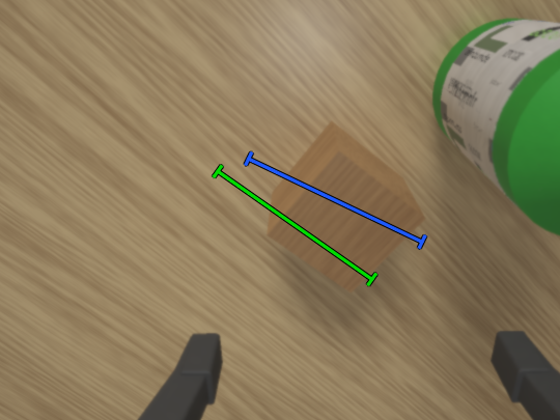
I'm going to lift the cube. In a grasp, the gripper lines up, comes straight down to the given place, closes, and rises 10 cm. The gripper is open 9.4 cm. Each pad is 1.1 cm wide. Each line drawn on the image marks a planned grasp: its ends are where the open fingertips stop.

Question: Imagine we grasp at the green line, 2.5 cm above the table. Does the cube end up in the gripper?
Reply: Yes.
